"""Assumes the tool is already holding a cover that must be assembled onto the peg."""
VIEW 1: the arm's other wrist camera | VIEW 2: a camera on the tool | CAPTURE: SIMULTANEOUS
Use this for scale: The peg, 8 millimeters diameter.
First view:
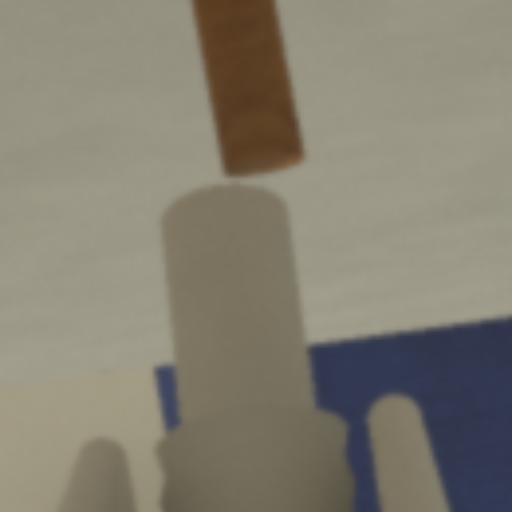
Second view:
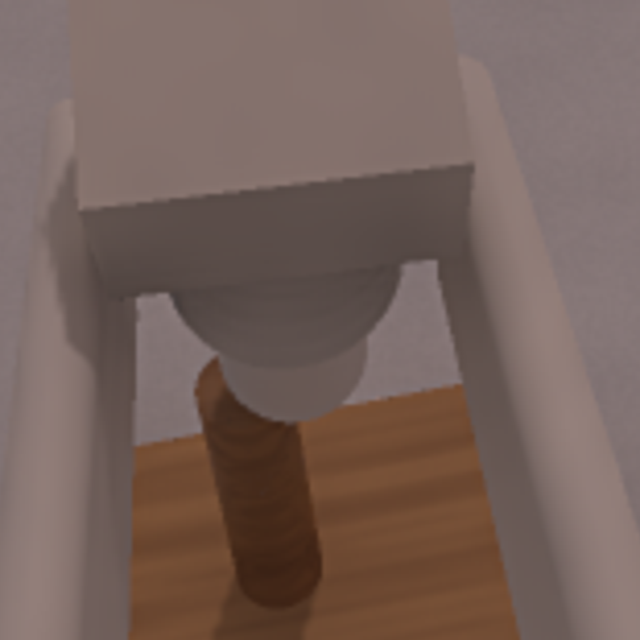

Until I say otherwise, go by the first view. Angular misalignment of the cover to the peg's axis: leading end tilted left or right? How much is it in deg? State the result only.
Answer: Right, 3°
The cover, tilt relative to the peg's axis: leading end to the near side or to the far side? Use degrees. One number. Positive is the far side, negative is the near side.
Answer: 19
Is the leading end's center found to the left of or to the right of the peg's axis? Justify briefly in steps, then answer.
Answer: Leading end at (223, 214), peg at (264, 166)
Gap along the axis ≈ 3.7 mm
Pushed straight on, it lands at (216, 176)
Its miss has a component of 48.8 px left
Scale that way ≈ 10.61 px/mm
Offset = 48.8 / 10.61 = 4.6 mm
Answer: Left
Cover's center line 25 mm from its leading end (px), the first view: (254, 464)
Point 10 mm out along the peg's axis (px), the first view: (284, 269)
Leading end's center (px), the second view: (293, 349)
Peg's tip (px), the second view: (242, 387)
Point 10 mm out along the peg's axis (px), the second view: (227, 313)
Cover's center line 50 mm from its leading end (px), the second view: (267, 92)
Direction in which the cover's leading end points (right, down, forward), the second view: [-0.02, 0.51, 0.86]
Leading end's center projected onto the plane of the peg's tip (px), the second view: (298, 376)
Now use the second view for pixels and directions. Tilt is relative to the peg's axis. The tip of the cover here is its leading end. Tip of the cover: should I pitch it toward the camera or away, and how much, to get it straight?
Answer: Toward, 19°
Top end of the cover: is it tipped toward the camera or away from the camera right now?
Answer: toward
